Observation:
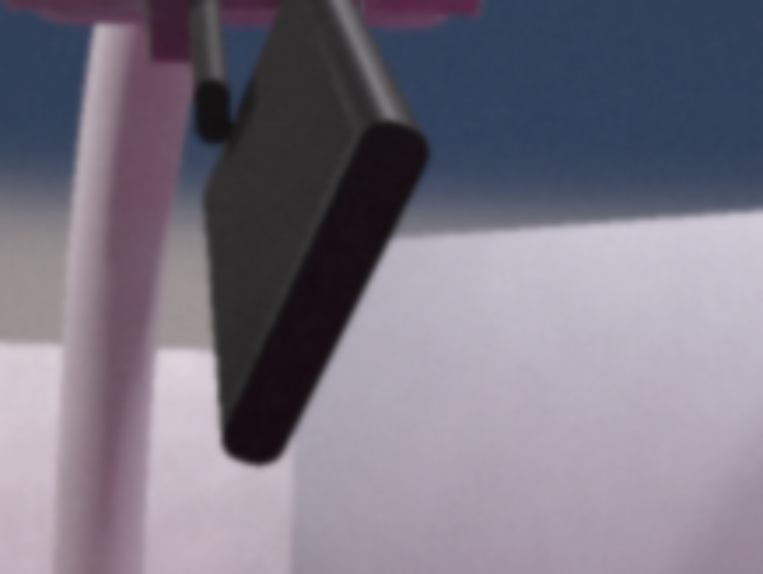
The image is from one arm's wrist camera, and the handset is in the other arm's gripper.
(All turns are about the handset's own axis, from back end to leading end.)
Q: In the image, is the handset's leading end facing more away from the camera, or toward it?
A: Toward
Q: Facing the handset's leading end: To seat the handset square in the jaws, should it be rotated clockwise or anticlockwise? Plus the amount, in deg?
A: Anticlockwise, 24°
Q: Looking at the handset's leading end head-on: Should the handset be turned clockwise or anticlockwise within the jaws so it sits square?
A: Anticlockwise
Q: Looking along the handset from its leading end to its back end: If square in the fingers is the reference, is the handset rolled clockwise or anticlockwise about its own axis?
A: Clockwise
